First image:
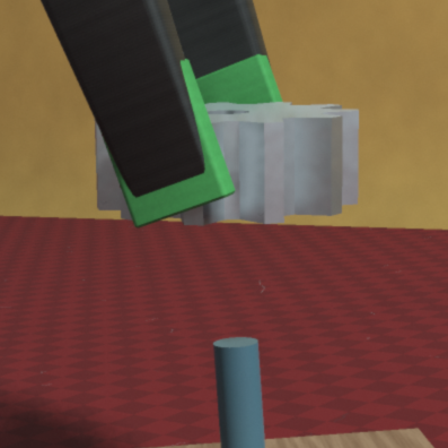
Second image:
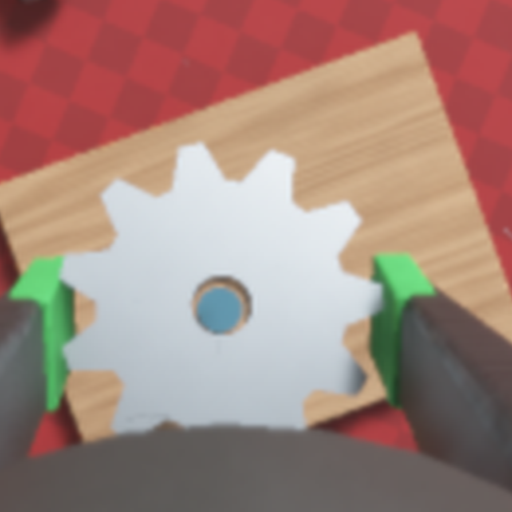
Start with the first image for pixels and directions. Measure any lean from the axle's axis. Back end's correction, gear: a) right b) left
b
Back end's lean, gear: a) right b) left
a
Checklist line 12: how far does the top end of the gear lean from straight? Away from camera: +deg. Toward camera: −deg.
-2.7°
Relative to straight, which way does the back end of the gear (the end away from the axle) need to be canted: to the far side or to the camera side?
Far side
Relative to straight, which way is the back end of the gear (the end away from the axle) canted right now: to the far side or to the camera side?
Camera side
